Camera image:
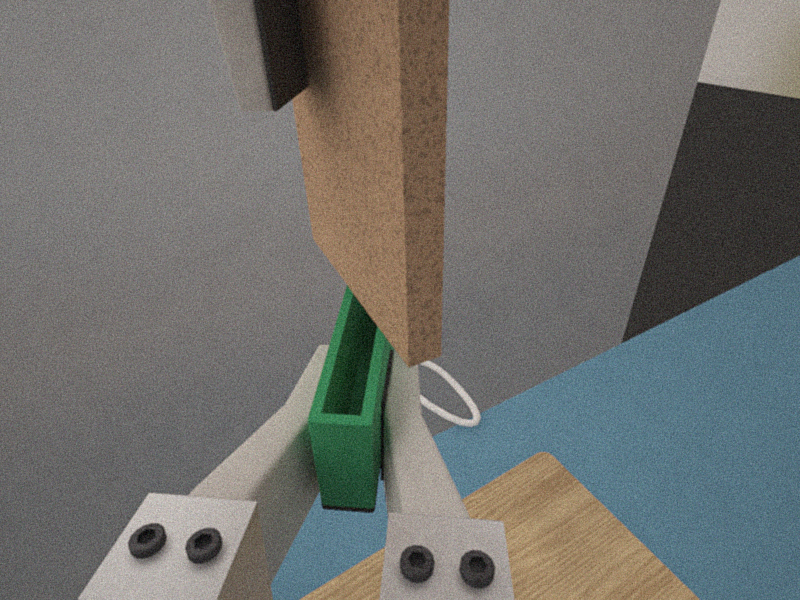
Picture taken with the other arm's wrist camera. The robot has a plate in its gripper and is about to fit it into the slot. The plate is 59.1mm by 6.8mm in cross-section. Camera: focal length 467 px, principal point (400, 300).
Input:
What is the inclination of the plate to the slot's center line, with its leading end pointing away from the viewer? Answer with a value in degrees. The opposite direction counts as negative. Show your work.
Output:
If it were straight, the plate would be seen about 55° from end-on
It's seen about 58° from end-on
Its rear end leans 58 - 55 = 3° away from the viewer, so its leading end points toward the viewer
=> -3
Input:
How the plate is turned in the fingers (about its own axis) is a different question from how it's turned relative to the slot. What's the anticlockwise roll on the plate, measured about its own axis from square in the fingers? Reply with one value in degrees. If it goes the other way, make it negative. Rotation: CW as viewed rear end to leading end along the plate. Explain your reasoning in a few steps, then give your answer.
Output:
Across its leading end, its midline runs from (351, 290) to (378, 283)
Square in the fingers, that would run from (350, 286) to (379, 287)
So it's rolled about 30° anticlockwise
=> 30
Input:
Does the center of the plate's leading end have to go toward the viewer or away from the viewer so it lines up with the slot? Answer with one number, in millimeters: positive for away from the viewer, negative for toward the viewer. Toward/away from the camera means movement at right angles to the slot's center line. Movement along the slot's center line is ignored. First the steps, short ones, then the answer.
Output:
Leading end at (364, 286), slot at (364, 311)
Gap along the axis ≈ 3.5 mm
Pushed straight in, it lands at (365, 298)
Its miss has a component of 12.5 px away from the viewer
Scale that way ≈ 2.6 px/mm
Offset = 12.5 / 2.6 = 4.8 mm
=> -4.8
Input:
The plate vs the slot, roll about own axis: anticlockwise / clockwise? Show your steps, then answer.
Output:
Across its leading end, its midline runs from (351, 290) to (378, 283)
Matched to the slot, that would run from (350, 286) to (379, 287)
So it's rolled about 30° anticlockwise
=> Anticlockwise
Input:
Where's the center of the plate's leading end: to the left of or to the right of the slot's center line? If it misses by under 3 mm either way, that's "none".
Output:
none
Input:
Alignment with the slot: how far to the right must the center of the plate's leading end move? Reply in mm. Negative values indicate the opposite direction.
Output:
-0.4
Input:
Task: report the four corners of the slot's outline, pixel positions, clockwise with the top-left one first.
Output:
(366, 245), (391, 246), (361, 415), (320, 413)
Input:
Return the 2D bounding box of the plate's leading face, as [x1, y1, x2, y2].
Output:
[313, 234, 441, 368]
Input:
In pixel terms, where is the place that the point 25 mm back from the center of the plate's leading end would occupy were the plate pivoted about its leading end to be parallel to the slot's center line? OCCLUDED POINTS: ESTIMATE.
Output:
(360, 184)
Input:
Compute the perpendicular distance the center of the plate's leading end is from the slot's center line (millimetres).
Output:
4.8
